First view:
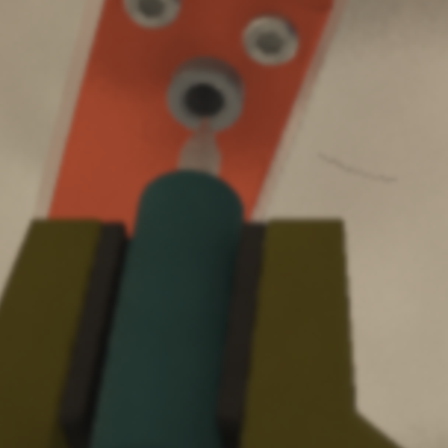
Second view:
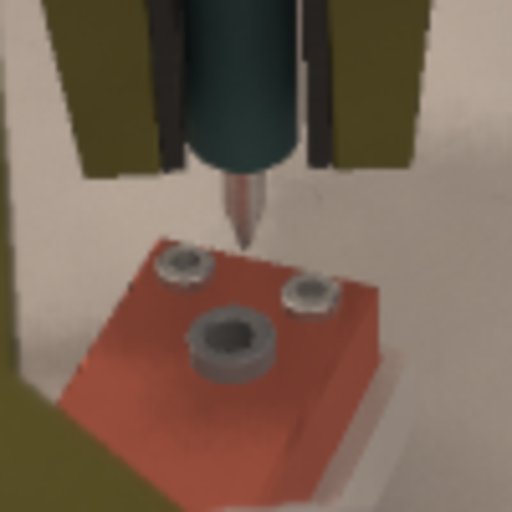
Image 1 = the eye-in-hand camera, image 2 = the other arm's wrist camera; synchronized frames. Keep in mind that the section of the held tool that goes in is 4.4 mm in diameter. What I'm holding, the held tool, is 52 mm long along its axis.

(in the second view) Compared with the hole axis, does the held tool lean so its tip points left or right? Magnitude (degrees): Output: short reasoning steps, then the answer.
Tip at [244, 250]
30 mm back along its center line: [241, 17]
If it were straight, that would be at [231, 9]
The difference has a component of 10.0 px right
At about 10.61 px/mm, that's 10.0 / 10.61 = 0.9 mm
Its rear end leans asin(0.9 / 30) = 2° that way, so its tip points left
Answer: 2° left
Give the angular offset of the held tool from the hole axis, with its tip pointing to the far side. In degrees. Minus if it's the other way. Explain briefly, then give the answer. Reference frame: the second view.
If it were straight, the held tool would be seen about 49° from end-on
It's seen about 47° from end-on
Its rear end leans 49 - 47 = 2° to the near side, so its tip points to the far side
Answer: 2
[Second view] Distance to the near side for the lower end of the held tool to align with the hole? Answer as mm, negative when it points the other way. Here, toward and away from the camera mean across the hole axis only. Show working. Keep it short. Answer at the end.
The second view: tip at [244, 250], hole at [231, 332]
The first view: tip at [205, 120], hole at [203, 102]
Let g be the gap along the axis, d the offset away from the second view's camera, and s the offset to the right in the second view
s ≈ 1.9 mm
In the second view it looks 8.2 mm out along the axis: 0.74 g + 0.68 d = 8.2
In the first view it looks 1.8 mm out along the axis: 0.57 g - 0.77 d - 0.28 s = 1.8
Solving: g = 8.3 mm, d = 3.1 mm
Answer: 3.1
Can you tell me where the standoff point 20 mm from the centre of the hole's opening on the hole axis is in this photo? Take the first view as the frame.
[177, 210]
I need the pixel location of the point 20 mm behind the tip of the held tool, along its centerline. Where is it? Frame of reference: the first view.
[186, 243]
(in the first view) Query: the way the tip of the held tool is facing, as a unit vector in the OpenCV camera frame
[-0.03, -0.67, 0.74]
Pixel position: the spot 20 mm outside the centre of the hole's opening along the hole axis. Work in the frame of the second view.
[221, 180]
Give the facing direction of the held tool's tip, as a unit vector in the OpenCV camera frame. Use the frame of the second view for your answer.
[0.02, 0.78, 0.62]
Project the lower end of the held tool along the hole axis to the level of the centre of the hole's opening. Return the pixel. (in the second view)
[248, 310]
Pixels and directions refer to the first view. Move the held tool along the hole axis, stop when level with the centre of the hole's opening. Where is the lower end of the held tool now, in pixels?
[215, 79]
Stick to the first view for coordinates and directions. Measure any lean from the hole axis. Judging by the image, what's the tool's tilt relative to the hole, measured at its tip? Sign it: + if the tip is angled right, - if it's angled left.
-3°
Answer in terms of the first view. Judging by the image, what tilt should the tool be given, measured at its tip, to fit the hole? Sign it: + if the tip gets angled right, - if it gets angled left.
3°
